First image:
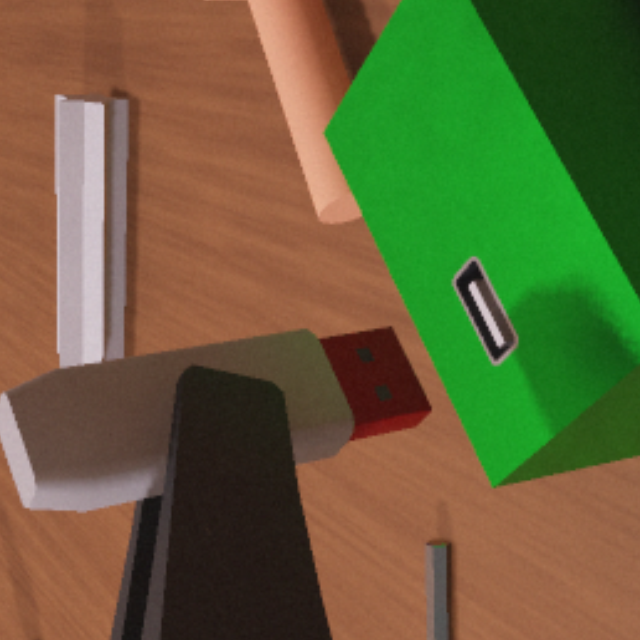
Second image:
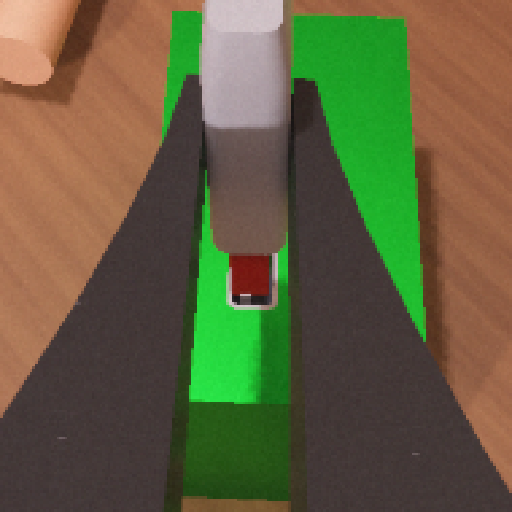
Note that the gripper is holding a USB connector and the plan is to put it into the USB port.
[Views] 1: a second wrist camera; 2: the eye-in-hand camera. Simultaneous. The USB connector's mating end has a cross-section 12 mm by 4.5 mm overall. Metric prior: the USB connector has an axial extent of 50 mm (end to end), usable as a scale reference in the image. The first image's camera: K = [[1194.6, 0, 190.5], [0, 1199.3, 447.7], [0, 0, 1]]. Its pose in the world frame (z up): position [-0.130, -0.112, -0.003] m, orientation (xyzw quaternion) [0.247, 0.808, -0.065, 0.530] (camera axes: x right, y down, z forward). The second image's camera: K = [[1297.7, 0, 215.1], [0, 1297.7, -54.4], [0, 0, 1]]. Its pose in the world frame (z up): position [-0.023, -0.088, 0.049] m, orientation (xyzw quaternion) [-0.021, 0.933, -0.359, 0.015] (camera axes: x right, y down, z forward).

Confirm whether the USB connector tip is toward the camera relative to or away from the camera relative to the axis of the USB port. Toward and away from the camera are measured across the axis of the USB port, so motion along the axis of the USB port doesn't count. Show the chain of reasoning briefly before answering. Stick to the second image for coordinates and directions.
The second image: leading end at (251,248), USB port at (253,259)
The first image: leading end at (404,376), USB port at (484,310)
Let g be the gap along the axis, d the offset away from the second image's camera, and s the offset to the right in the second image
s ≈ -0.3 mm
In the second image it looks 1.3 mm out along the axis: 0.48 g + 0.88 d = 1.3
In the first image it looks 10.2 mm out along the axis: 0.77 g + 0.32 d - 0.56 s = 10.2
Solving: g = 16.1 mm, d = -7.3 mm
Answer: toward
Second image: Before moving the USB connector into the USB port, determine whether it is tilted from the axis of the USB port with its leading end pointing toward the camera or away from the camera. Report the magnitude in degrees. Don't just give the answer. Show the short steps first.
If it were straight, the USB connector would be seen about 29° from end-on
It's seen about 28° from end-on
Its tail end leans 29 - 28 = 1° toward the camera, so its leading end points away from the camera
Answer: 1 deg away
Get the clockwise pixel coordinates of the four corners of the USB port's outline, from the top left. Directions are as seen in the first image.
(474,258), (516,340), (495,362), (454,282)
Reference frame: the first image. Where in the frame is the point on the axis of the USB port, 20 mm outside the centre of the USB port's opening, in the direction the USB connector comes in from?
(356,328)
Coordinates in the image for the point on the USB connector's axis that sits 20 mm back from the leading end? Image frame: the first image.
(263,403)
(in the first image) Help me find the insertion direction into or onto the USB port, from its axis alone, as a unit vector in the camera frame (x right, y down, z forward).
[0.89, -0.16, 0.43]
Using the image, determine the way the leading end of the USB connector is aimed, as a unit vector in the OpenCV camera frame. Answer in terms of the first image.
[0.89, -0.18, 0.42]
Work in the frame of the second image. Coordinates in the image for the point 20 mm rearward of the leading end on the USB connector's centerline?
(249,158)
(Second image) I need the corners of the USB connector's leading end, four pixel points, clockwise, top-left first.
(234,203), (271,204), (269,296), (230,295)
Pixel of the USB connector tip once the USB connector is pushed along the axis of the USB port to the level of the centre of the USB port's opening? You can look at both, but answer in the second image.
(250,312)
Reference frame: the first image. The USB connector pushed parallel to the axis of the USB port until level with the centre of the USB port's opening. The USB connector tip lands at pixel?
(508,359)
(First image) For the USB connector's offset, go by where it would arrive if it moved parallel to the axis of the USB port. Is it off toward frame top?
No
